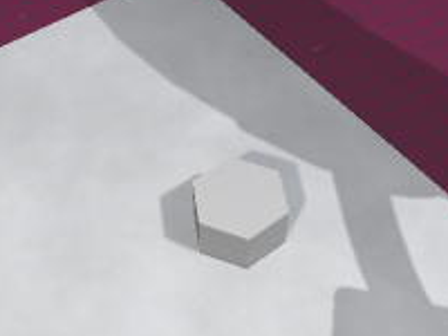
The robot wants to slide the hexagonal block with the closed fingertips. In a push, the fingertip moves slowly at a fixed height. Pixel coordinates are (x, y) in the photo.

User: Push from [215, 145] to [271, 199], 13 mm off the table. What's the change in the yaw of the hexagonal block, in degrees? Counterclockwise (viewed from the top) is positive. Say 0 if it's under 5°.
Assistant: -61
